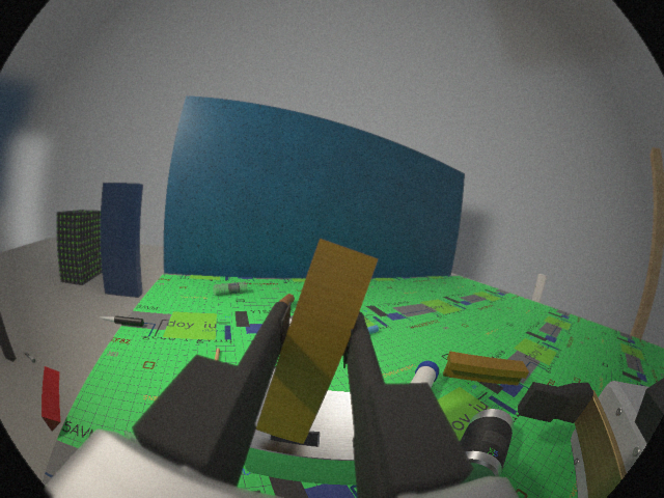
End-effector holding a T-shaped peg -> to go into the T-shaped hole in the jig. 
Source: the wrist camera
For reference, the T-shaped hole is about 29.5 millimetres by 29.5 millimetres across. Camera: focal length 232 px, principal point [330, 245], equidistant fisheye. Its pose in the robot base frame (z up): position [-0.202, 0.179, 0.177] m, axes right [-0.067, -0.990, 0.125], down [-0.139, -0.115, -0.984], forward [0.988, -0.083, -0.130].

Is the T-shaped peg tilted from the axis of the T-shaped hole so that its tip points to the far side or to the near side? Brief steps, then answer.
If it were straight, the T-shaped peg would be seen about 38° from end-on
It's seen about 49° from end-on
Its back end leans 49 - 38 = 11° to the far side, so its tip points to the near side
=> Near side
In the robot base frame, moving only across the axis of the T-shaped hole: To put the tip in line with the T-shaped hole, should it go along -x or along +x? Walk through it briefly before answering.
Move right ≈ 8.9 mm, along [0.03, -1.00, 0.00]
Move to the far side ≈ 4.5 mm, along [1.00, 0.03, 0.00]
x: 8.9 × 0.03 + 4.5 × 1.0 = 4.8 mm
=> +x
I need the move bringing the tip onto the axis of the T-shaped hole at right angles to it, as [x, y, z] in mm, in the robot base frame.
[4.8, -8.7, 0.0]
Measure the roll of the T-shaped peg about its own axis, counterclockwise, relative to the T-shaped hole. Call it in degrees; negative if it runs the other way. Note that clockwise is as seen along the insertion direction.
1
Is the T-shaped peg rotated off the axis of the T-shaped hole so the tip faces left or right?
Left
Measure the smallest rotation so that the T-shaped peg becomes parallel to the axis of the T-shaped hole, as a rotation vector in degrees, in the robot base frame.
[-13, -10, 0]
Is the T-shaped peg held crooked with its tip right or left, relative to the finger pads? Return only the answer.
Left
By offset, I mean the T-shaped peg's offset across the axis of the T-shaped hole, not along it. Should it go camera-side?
No.
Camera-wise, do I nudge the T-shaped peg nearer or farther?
farther
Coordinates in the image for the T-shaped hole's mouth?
[296, 426]
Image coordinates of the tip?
[282, 423]
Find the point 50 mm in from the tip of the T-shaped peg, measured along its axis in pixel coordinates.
[306, 360]
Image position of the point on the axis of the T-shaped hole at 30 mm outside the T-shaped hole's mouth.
[298, 397]
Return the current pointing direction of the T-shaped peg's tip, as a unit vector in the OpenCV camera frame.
[-0.33, 0.94, -0.07]
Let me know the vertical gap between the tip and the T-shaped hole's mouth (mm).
8.0 mm
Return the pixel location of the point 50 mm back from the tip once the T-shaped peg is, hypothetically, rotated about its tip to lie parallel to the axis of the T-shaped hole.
[284, 364]
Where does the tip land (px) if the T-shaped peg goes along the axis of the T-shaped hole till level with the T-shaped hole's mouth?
[282, 430]
